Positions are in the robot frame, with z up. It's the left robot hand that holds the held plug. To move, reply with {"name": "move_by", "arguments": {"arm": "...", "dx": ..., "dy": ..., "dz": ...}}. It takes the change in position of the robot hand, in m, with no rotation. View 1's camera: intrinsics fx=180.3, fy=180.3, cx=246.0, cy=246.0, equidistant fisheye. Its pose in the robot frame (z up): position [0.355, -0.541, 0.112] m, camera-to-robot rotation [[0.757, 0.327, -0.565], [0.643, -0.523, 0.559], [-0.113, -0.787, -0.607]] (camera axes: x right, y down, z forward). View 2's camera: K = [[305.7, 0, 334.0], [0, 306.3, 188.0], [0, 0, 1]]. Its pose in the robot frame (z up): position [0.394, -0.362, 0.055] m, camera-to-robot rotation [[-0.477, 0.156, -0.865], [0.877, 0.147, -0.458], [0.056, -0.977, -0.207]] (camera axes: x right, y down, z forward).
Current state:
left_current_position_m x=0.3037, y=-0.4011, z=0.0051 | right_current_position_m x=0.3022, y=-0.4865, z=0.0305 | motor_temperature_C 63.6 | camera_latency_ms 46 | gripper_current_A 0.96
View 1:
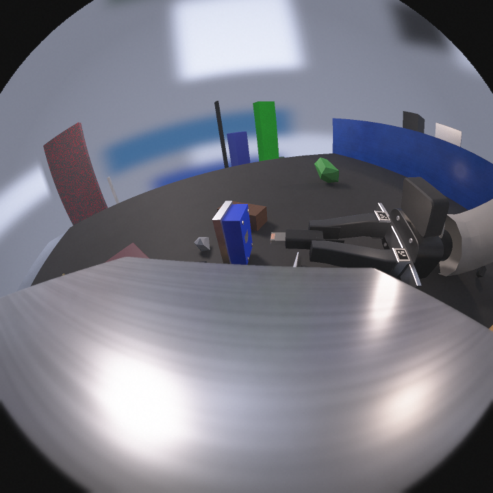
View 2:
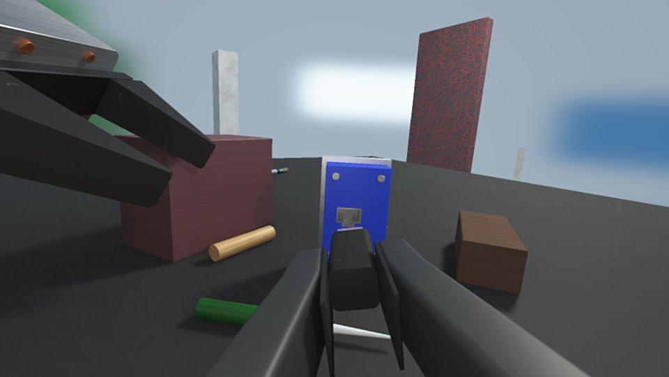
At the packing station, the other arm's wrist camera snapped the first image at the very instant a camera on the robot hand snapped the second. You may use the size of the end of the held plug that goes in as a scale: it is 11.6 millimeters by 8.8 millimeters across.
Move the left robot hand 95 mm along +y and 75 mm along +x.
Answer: {"name": "move_by", "arguments": {"arm": "left", "dx": 0.0750, "dy": 0.0950, "dz": 0.0000}}

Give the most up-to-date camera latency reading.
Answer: 46 ms
